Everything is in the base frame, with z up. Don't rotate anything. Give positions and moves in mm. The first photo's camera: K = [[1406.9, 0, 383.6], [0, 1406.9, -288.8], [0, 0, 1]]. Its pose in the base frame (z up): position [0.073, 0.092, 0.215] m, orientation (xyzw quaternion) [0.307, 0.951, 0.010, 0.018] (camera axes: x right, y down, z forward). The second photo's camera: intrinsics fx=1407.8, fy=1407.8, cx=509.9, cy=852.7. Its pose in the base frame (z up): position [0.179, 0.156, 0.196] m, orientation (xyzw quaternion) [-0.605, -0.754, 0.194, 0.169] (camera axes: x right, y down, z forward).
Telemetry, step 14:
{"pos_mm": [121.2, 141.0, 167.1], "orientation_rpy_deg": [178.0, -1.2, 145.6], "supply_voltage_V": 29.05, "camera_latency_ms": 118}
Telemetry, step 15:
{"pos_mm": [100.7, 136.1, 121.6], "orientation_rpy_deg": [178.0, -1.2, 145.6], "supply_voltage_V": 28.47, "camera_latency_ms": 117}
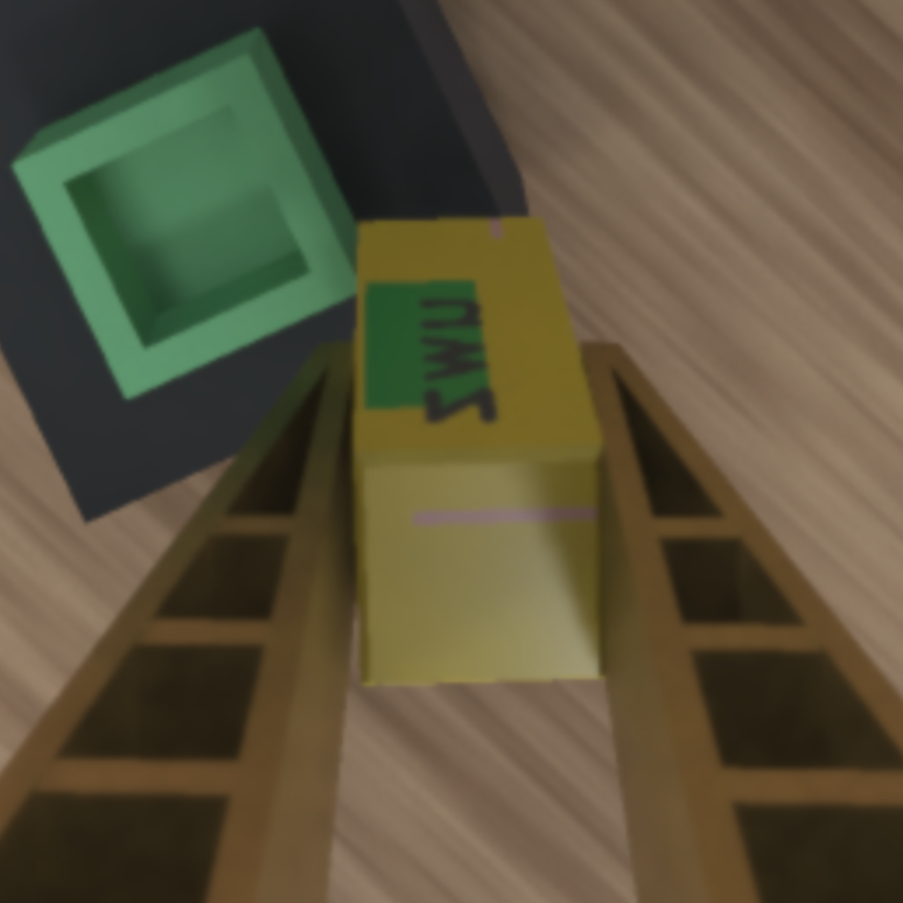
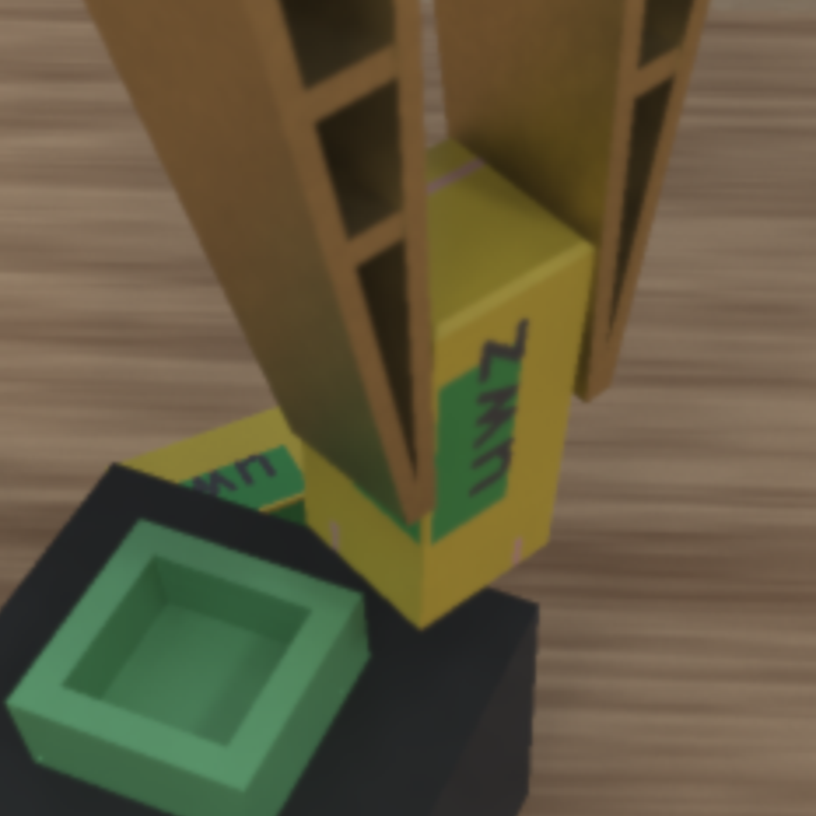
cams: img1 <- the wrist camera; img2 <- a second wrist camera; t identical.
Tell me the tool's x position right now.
100.7 mm

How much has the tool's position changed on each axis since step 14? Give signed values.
[-20.5, -4.9, -45.5]
